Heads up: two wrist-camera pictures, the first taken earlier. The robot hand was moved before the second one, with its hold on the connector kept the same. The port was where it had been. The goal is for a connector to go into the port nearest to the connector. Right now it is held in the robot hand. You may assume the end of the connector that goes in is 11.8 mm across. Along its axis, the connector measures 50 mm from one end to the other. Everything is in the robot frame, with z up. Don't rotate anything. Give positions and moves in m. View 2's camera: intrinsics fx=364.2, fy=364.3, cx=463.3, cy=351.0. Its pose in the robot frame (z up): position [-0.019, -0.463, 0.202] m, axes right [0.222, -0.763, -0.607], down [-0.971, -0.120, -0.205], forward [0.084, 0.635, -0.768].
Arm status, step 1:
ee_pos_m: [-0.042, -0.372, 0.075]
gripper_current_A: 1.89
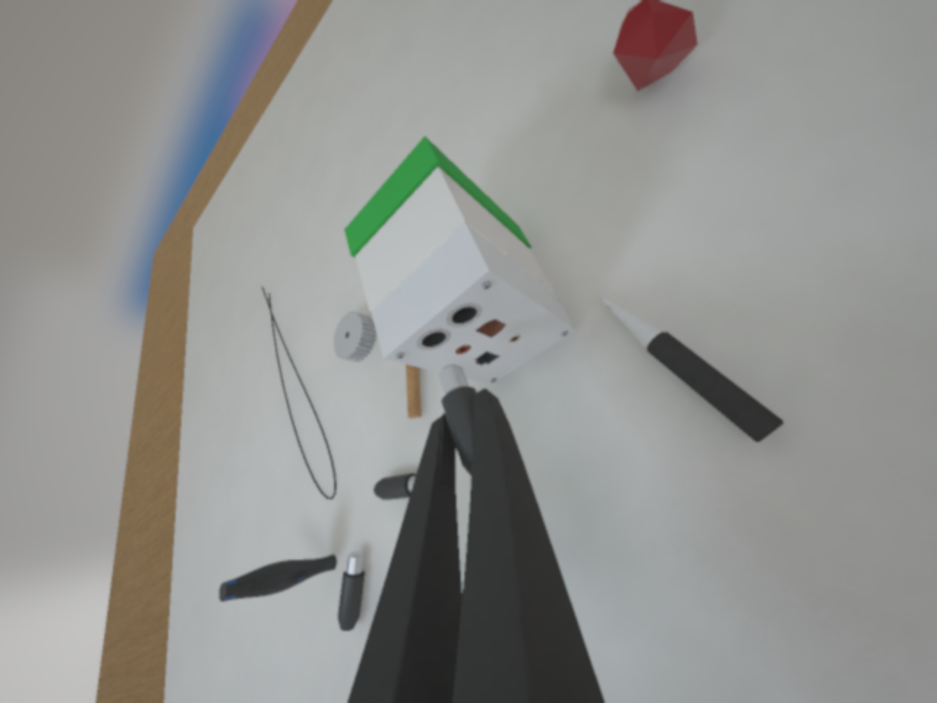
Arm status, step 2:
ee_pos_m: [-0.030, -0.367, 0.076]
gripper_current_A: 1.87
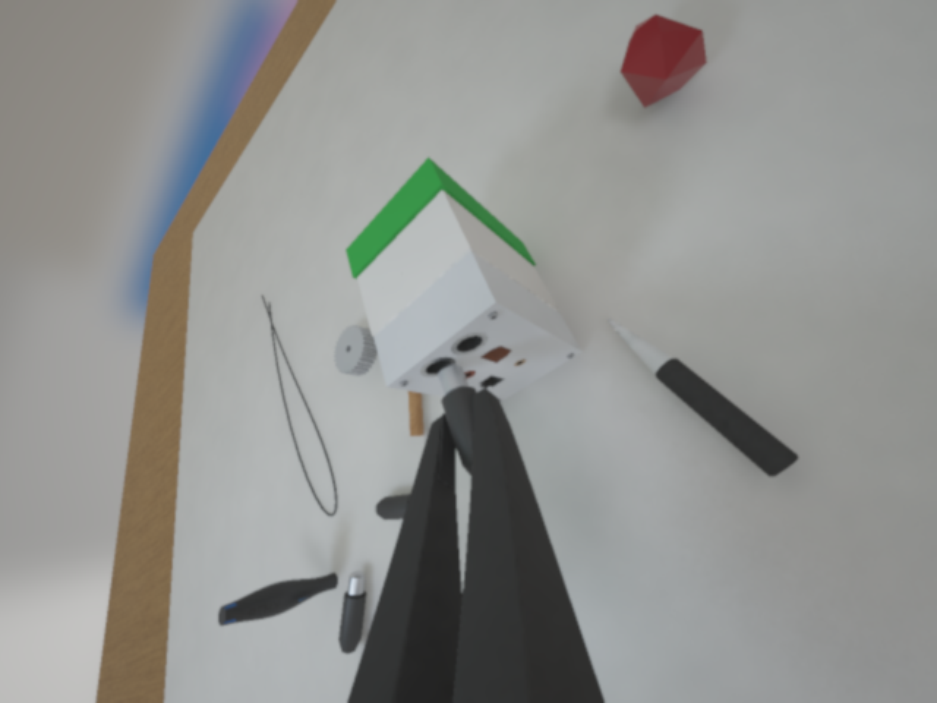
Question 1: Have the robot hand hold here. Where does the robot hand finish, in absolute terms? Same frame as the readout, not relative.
[-0.030, -0.367, 0.076]
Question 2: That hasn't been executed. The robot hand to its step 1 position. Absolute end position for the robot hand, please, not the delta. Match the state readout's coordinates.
[-0.042, -0.372, 0.075]
